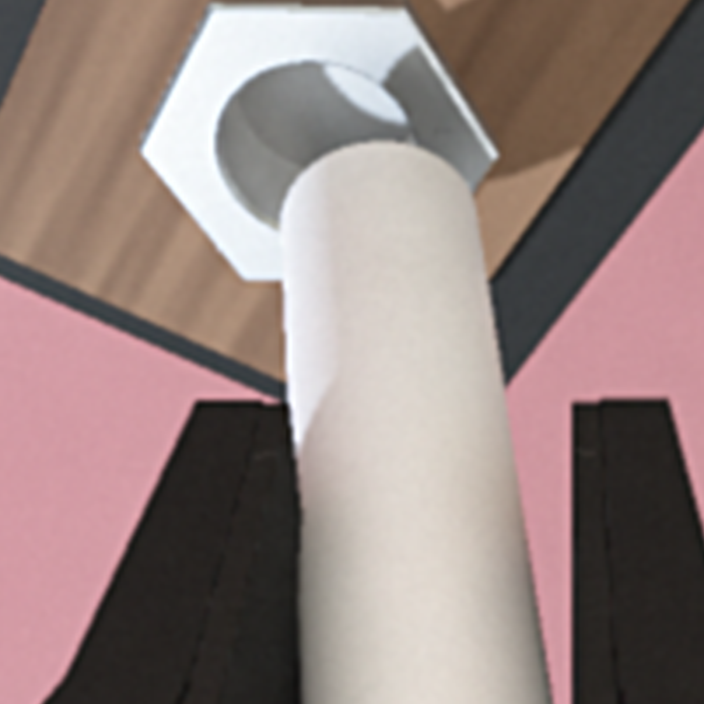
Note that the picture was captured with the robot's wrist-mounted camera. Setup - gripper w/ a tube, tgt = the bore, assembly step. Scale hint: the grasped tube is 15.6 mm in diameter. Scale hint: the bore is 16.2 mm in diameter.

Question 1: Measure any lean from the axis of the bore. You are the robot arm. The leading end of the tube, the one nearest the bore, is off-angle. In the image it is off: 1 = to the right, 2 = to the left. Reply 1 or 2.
2

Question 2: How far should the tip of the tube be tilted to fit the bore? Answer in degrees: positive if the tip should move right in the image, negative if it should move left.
+8°

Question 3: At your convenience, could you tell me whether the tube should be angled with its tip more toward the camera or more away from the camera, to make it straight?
Away

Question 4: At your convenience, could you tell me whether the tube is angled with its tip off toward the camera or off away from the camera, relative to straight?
Toward

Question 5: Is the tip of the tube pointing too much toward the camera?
Yes

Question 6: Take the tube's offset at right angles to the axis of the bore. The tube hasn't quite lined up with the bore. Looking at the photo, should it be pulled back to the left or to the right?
It should be pulled back to the left.

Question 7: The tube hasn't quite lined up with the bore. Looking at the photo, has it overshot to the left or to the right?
It has overshot to the right.

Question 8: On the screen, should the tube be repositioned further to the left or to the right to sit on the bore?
It should be repositioned further to the left.
